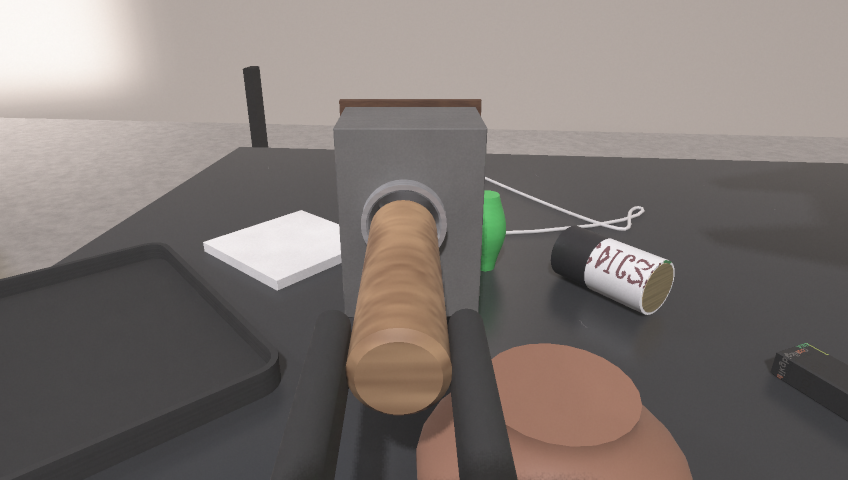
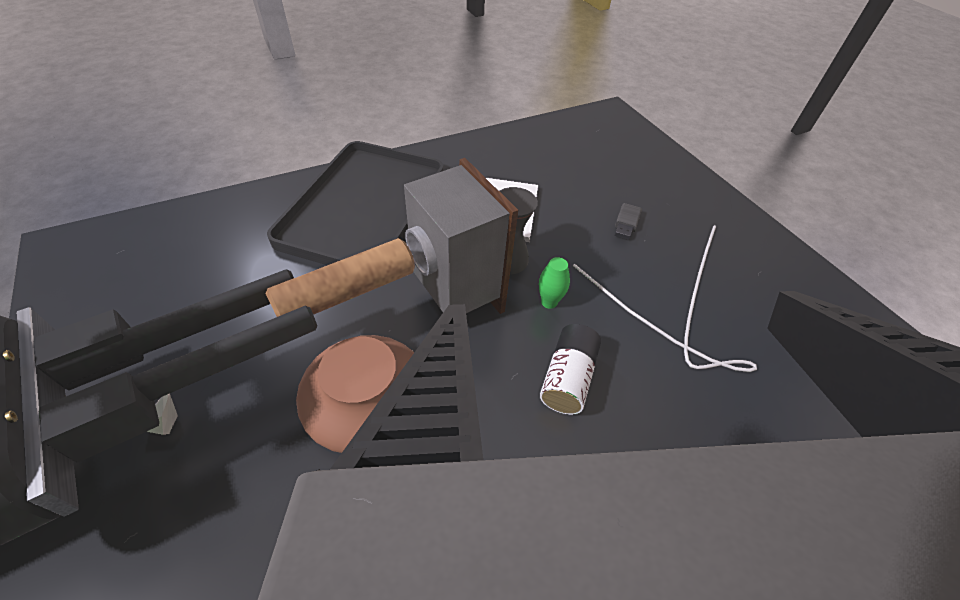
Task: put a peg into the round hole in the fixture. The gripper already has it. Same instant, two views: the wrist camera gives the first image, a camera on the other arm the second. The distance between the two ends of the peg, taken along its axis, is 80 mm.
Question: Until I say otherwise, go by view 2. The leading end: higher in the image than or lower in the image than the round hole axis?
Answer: higher
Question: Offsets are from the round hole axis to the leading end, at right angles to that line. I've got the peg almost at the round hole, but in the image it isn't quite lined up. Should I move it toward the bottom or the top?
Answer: bottom
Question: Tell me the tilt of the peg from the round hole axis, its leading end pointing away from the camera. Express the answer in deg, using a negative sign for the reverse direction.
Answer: 0
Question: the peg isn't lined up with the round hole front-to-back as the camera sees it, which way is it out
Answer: forward, toward the camera
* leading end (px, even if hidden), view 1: (403, 229)
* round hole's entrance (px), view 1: (403, 225)
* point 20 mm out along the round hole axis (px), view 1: (403, 249)
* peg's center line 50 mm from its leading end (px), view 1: (401, 304)
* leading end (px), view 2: (407, 255)
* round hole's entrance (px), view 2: (416, 252)
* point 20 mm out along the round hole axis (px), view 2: (386, 265)
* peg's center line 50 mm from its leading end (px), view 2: (327, 287)
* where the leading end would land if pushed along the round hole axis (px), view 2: (416, 251)
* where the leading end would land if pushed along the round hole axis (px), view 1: (403, 222)
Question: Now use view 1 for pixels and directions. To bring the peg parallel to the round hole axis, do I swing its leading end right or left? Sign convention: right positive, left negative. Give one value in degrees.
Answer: 0
